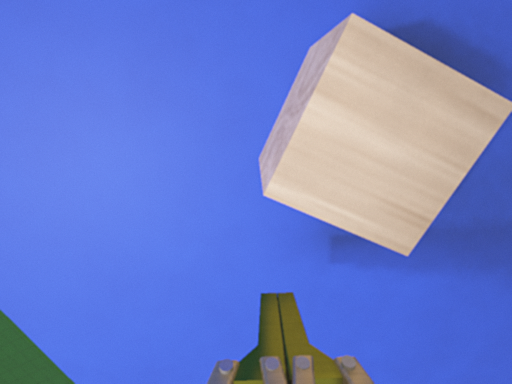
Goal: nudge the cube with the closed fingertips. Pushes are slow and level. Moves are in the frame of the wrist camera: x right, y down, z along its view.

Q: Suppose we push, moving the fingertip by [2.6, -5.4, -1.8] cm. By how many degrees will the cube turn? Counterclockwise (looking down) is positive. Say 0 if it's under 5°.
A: 0
